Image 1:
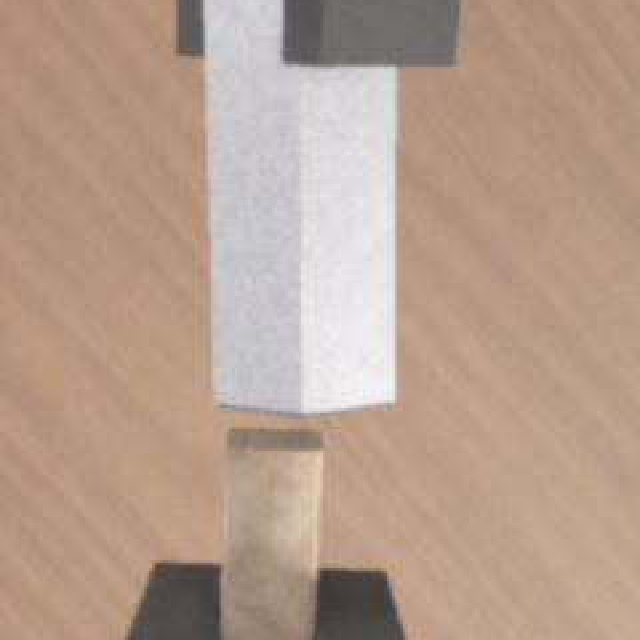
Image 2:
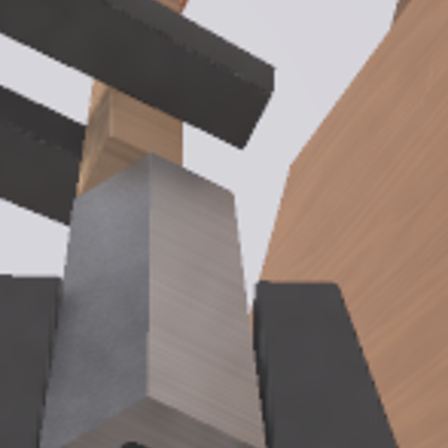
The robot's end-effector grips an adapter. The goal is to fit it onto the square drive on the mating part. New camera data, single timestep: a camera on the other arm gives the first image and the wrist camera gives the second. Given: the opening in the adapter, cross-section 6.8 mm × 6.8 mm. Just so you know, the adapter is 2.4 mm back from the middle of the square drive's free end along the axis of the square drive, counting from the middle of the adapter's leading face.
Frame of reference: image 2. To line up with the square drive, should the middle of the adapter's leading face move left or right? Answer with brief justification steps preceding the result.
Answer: Leading end at (155, 238), square drive at (128, 188)
Gap along the axis ≈ 2.4 mm
Pushed straight on, it lands at (156, 227)
Its miss has a component of 29.1 px right
Scale that way ≈ 13.17 px/mm
Offset = 29.1 / 13.17 = 2.2 mm
So: left

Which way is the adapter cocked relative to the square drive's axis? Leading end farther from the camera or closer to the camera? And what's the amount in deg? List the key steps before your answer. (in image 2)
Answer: Leading end at (155, 238)
30 mm back along its center line: (155, 383)
If it were straight, that would be at (150, 407)
The difference has a component of 23.6 px closer to the camera
At about 14.8 px/mm, that's 23.6 / 14.8 = 1.6 mm
Its back end leans asin(1.6 / 30) = 3° that way, so its leading end points farther from the camera
So: 3° farther

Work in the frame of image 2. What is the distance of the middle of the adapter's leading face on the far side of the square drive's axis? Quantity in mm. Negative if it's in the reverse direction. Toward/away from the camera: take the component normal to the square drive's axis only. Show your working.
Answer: Image 2: leading end at (155, 238), square drive at (128, 188)
Image 1: leading end at (304, 394), square drive at (274, 439)
Let g be the gap along the axis, d the offset away from image 2's camera, and s the offset to the right in image 2
s ≈ 2.2 mm
In image 2 it looks 3.6 mm out along the axis: 0.33 g + 0.95 d - 0.02 s = 3.6
In image 1 it looks 3.1 mm out along the axis: 0.97 g + 0.09 d + 0.21 s = 3.1
Solving: g = 2.4 mm, d = 3.0 mm
So: 3.0
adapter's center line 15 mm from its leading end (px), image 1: (302, 172)
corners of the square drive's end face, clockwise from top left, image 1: (228, 427), (321, 430), (322, 452), (225, 449)
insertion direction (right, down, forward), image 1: [-0.01, 0.96, 0.28]
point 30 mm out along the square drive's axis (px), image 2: (118, 345)
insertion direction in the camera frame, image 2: [0.09, -0.35, 0.93]
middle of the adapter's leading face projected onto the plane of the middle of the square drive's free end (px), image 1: (303, 429)

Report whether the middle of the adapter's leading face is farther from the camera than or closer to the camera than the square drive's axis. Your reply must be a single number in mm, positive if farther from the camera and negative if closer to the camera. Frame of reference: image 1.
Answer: 3.2

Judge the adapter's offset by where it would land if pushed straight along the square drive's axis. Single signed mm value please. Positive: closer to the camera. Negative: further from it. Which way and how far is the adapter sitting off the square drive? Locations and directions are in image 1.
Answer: -3.2

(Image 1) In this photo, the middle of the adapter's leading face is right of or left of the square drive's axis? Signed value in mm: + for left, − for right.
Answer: -1.9

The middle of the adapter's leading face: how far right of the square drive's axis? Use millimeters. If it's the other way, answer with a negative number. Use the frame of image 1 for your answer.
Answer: 1.9
